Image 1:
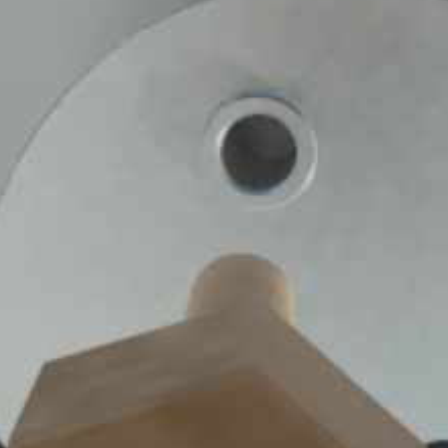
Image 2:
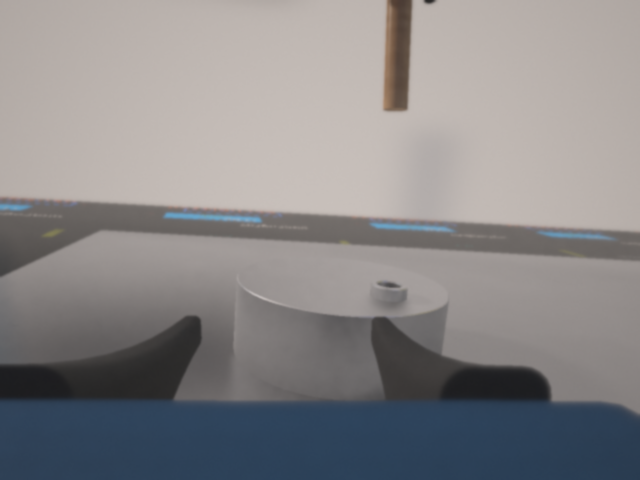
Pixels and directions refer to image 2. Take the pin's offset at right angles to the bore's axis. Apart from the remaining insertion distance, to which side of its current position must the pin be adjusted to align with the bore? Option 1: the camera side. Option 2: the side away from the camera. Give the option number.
1

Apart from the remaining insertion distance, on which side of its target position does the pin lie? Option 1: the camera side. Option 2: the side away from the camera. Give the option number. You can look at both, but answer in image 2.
2

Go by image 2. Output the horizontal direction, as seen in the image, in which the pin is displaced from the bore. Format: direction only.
left

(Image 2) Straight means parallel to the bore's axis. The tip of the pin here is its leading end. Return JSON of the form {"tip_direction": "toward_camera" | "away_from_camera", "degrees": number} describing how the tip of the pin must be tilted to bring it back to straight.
{"tip_direction": "away_from_camera", "degrees": 1.7}

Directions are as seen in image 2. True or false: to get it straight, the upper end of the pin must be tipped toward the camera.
True

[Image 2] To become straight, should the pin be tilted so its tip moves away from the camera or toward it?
It should be tilted so its tip moves away from the camera.

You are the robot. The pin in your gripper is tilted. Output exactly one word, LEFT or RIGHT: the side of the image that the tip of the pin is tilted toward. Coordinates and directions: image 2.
RIGHT
